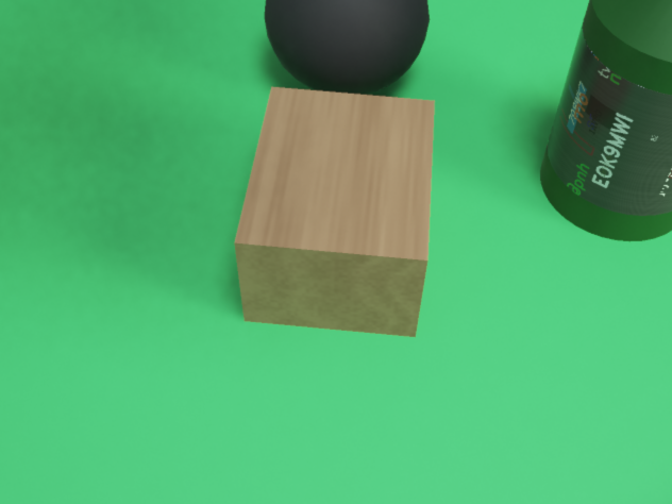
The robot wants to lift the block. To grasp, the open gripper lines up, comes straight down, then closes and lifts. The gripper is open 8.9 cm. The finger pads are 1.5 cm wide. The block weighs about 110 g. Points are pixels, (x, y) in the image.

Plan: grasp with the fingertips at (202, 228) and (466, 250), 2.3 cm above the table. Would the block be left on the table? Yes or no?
No
